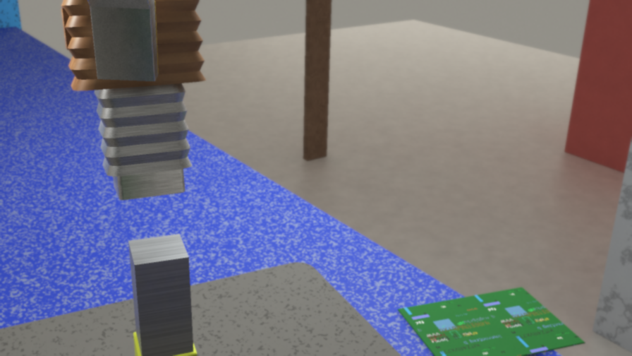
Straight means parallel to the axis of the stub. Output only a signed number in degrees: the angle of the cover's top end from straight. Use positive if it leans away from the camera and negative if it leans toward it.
10

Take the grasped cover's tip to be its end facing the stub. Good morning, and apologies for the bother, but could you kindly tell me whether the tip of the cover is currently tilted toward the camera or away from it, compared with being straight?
Toward

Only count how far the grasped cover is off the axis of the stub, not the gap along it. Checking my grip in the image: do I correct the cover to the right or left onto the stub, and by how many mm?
Right, 2.2 mm

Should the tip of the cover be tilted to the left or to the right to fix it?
The tip should be tilted to the left.

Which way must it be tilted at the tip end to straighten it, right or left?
left

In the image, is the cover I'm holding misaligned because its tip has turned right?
Yes
